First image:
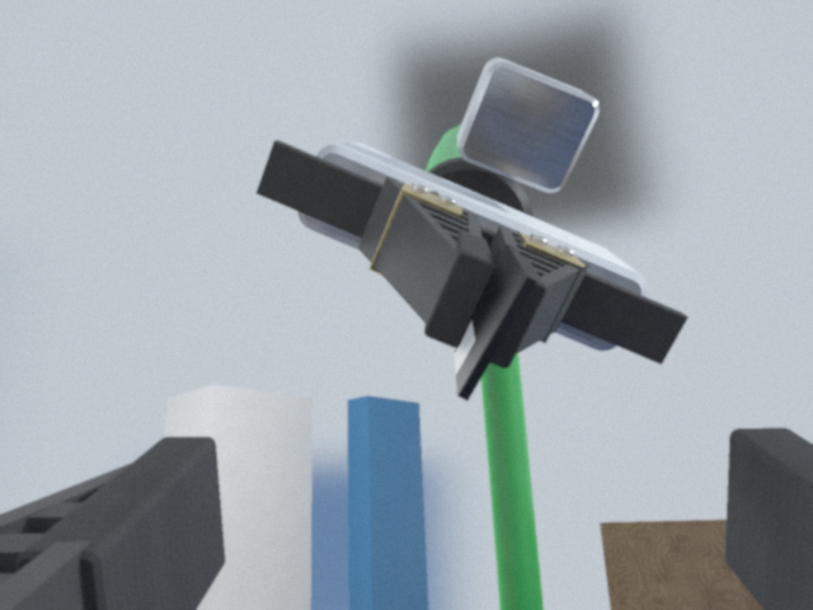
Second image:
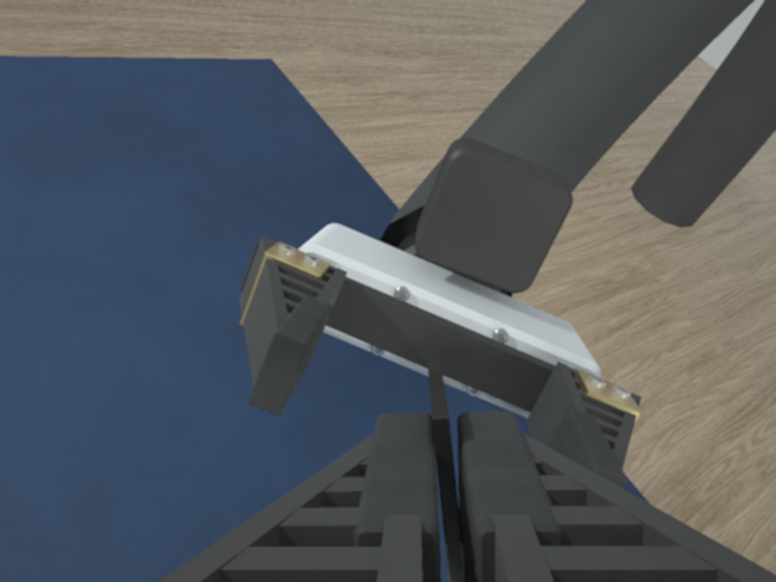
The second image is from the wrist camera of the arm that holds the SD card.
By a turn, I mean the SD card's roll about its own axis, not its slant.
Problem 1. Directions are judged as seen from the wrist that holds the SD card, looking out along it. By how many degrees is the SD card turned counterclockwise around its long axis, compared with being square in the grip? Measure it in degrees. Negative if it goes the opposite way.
4

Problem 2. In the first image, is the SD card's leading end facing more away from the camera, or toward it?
toward

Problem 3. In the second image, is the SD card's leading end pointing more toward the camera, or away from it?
away

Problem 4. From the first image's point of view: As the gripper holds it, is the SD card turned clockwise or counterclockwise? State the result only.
clockwise
